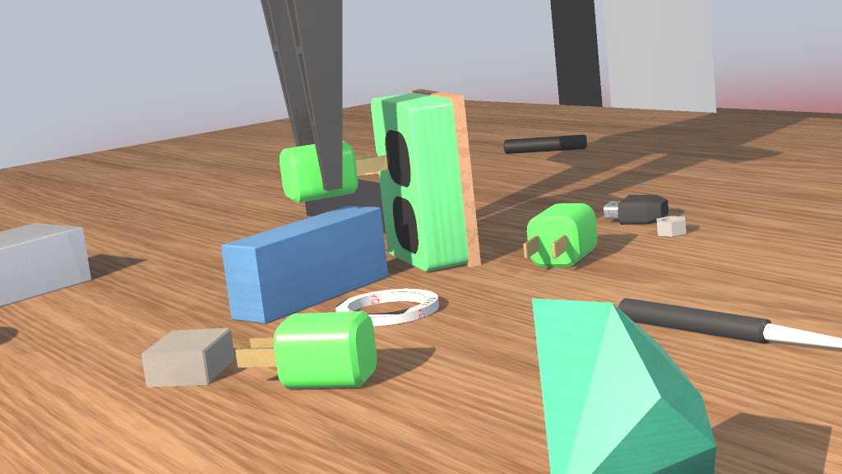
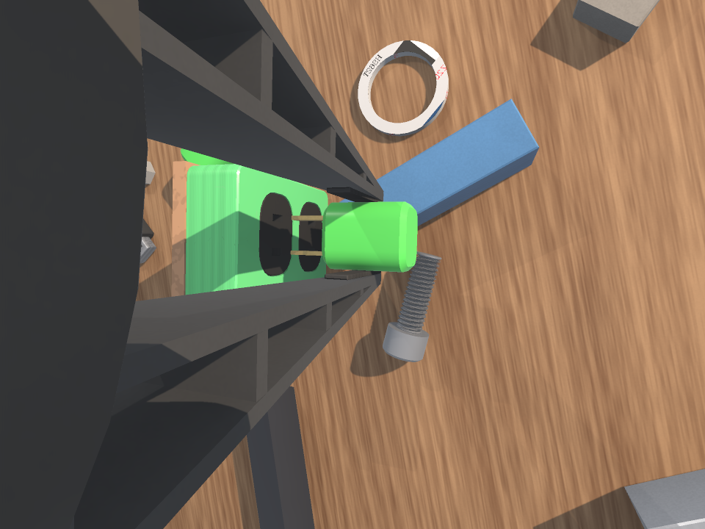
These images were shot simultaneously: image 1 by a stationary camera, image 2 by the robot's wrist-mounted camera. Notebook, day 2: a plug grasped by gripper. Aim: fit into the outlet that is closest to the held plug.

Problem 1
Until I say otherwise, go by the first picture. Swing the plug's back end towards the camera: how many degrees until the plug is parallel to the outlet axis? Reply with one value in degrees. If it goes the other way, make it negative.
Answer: 0
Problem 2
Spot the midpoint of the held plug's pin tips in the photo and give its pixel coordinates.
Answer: [382, 160]
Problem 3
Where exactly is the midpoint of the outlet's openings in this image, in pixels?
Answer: [397, 158]
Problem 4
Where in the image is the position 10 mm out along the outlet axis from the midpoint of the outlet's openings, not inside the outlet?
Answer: [376, 162]
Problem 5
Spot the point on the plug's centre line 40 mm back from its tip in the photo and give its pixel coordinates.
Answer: [296, 174]
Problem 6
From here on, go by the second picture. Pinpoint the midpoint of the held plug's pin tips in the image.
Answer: [294, 235]
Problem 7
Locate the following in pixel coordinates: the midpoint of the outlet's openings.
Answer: [277, 235]
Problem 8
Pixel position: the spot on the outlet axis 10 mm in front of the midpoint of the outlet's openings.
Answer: [301, 235]
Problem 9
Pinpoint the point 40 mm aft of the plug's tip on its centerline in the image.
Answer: [399, 237]
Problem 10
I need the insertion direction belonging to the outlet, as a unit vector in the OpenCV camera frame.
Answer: [-0.94, -0.05, 0.33]
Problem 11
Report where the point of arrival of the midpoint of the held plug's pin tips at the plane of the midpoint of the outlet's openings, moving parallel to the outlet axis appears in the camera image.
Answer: [277, 235]
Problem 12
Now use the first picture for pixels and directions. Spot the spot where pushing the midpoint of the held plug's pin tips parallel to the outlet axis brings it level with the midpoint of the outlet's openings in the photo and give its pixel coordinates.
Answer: [397, 158]
